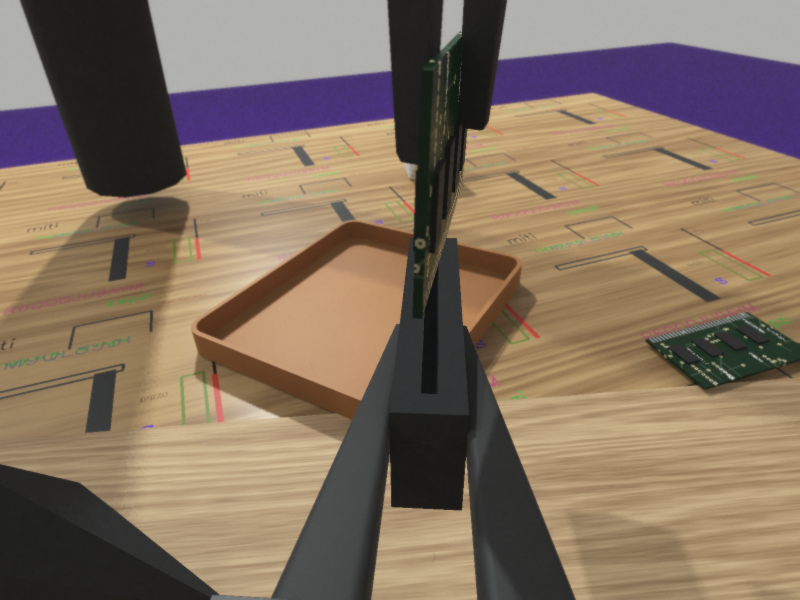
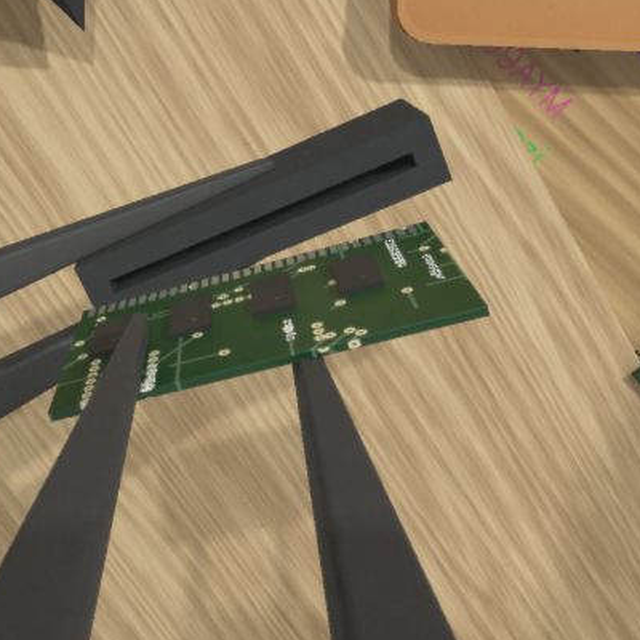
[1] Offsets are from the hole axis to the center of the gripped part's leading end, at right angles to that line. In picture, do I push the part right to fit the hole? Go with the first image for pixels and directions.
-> No

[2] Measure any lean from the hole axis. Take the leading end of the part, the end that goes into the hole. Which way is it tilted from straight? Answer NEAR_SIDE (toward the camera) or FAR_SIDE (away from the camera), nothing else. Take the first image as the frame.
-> FAR_SIDE

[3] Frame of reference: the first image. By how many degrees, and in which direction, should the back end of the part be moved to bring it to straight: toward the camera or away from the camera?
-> 2°, away from the camera

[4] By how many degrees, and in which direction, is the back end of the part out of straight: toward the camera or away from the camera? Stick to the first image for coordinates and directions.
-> 2°, toward the camera

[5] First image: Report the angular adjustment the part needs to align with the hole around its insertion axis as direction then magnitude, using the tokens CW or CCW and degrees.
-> CCW 8

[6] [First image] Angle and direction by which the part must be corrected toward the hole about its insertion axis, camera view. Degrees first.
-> 8° counterclockwise

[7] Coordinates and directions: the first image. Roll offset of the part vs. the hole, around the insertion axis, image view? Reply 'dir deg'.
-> cw 8

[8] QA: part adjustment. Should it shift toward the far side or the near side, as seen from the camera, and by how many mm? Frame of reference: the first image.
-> Far side, 4 mm

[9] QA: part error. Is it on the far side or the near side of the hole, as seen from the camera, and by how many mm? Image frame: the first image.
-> Near side, 4 mm

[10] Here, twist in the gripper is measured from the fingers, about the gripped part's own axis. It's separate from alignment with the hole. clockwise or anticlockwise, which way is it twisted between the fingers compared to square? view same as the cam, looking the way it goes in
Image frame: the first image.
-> anticlockwise

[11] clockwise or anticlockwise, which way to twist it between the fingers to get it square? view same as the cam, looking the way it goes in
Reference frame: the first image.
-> clockwise

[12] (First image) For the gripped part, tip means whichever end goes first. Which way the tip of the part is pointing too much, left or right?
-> It points too much to the left.

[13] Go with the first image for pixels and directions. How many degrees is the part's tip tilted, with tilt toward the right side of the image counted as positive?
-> -2°
